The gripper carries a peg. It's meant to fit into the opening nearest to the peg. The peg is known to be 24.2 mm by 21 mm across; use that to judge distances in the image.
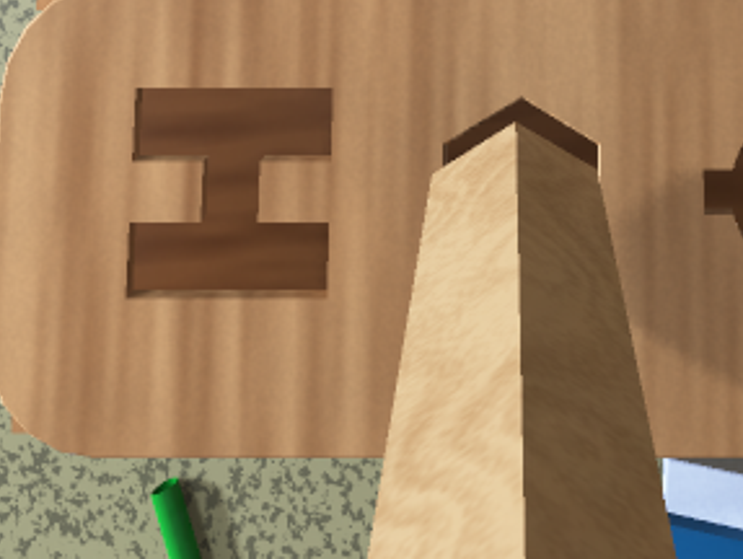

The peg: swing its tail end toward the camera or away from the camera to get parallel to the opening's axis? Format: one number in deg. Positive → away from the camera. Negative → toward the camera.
1
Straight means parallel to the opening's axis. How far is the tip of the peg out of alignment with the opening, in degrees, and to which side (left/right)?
4 degrees, left
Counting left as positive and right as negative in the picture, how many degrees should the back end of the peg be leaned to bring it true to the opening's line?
4°
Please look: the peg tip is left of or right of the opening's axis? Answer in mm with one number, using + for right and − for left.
-0.4
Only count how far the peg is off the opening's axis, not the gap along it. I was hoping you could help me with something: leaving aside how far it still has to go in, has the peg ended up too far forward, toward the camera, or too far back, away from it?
forward
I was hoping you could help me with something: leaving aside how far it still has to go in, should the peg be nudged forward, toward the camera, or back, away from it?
back
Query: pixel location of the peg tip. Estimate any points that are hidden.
(514, 218)
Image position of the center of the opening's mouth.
(521, 192)
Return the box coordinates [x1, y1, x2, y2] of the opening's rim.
[444, 104, 598, 280]
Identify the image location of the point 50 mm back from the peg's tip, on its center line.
(518, 451)
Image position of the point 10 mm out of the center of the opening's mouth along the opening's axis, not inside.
(517, 221)
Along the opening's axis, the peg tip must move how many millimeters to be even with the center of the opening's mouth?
14.2 mm
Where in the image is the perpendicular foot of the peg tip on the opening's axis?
(514, 234)
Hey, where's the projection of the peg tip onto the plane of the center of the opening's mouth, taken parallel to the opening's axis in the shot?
(521, 177)
